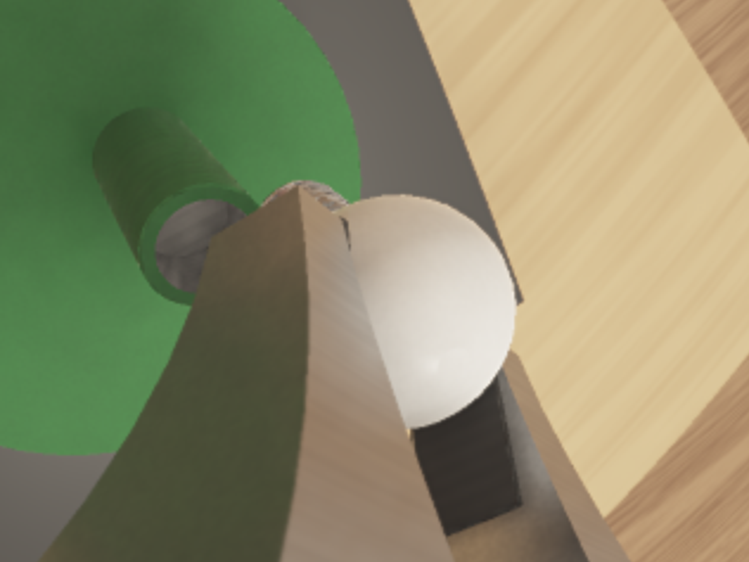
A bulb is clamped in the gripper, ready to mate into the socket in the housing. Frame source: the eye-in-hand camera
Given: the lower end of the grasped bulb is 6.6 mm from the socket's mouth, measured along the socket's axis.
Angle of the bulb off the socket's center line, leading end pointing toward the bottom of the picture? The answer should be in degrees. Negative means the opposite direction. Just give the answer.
1
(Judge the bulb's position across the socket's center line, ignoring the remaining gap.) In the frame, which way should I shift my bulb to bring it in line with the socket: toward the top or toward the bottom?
bottom
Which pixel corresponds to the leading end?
(297, 224)
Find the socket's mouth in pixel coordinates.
(205, 247)
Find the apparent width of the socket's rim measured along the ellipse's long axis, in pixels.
103 px
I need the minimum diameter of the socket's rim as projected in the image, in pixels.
90 px
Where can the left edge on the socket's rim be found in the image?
(154, 253)
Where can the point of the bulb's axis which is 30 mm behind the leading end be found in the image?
(413, 328)
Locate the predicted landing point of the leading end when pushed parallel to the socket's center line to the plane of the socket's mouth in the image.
(279, 205)
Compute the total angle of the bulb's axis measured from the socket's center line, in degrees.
2 deg
